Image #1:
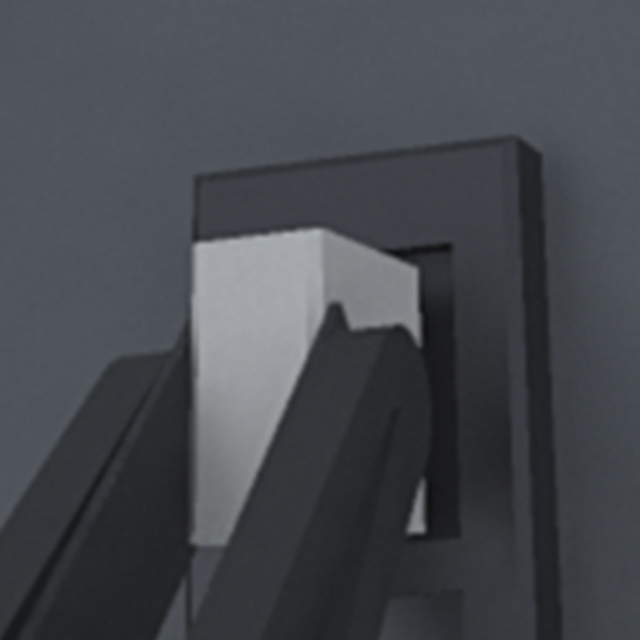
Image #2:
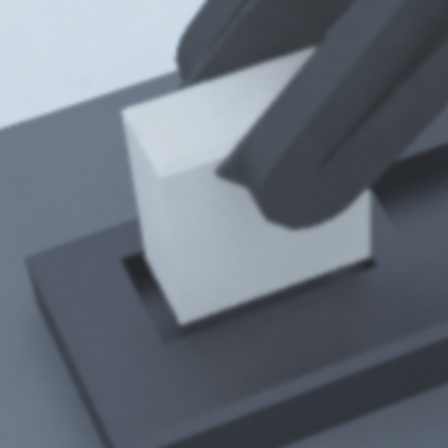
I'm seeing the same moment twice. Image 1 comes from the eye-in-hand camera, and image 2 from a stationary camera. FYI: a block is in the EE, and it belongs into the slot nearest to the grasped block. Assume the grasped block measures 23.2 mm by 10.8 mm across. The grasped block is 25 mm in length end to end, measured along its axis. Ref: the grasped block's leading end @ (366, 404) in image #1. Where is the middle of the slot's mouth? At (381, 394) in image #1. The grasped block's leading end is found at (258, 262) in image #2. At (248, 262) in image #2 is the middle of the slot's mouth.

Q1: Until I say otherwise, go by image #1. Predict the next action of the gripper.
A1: It's lined up and straight, so slide it straight in.
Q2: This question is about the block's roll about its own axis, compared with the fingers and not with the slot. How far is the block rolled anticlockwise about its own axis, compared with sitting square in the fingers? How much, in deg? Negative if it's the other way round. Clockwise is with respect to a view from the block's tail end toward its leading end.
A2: 0
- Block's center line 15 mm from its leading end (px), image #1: (302, 391)
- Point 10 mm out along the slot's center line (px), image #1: (341, 384)
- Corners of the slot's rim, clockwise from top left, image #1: (307, 259), (452, 241), (461, 538), (307, 554)
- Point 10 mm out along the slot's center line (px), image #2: (242, 203)
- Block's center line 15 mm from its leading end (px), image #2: (250, 171)
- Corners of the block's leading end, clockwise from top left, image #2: (158, 266), (326, 207), (358, 258), (187, 320)
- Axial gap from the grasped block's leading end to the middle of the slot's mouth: 0.1 cm
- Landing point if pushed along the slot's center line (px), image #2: (258, 267)
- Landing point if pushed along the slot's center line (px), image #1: (369, 405)
